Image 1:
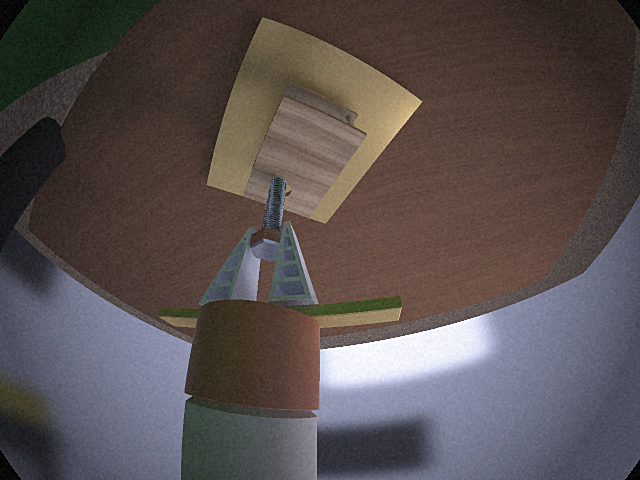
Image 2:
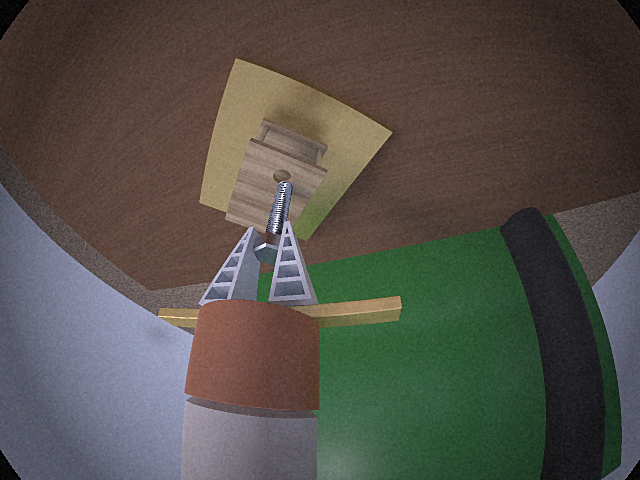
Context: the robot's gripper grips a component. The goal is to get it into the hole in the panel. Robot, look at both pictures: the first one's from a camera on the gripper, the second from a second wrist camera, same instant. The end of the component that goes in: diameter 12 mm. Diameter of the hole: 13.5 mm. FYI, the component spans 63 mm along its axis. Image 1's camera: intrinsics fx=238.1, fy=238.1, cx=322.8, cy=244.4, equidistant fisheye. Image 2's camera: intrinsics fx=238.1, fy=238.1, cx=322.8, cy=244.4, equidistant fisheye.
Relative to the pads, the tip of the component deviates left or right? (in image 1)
Left
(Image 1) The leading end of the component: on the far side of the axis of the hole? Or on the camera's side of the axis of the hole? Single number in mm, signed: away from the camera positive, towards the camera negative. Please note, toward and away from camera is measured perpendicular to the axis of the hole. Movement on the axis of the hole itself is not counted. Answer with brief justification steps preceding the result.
Image 1: tip at (278, 182), hole at (282, 190)
Image 2: tip at (285, 187), hole at (282, 177)
Let g be the gap along the axis, d the offset away from image 1's camera, and s the offset to the right in image 1
s ≈ -3.8 mm
In image 1 it looks -4.9 mm out along the axis: 0.63 g + 0.78 d + 0.01 s = -4.9
In image 2 it looks 6.6 mm out along the axis: 0.6 g - 0.8 d + 0.07 s = 6.6
Solving: g = 1.5 mm, d = -7.5 mm
=> -7.5
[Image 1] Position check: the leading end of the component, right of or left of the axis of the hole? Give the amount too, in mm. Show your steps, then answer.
Tip at (278, 182), hole at (282, 190)
Gap along the axis ≈ 1.5 mm
Pushed straight in, it lands at (278, 181)
Its miss has a component of 5.0 px left
Scale that way ≈ 1.33 px/mm
Offset = 5.0 / 1.33 = 3.8 mm
=> 3.8 mm left
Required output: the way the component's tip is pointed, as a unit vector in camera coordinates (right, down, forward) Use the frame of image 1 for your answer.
[-0.03, -0.79, 0.62]
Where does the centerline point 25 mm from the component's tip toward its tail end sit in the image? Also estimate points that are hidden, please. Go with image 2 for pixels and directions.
(280, 210)
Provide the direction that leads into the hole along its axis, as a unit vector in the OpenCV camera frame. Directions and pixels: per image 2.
[0.03, -0.78, 0.62]
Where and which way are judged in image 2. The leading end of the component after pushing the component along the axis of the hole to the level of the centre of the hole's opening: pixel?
(285, 185)
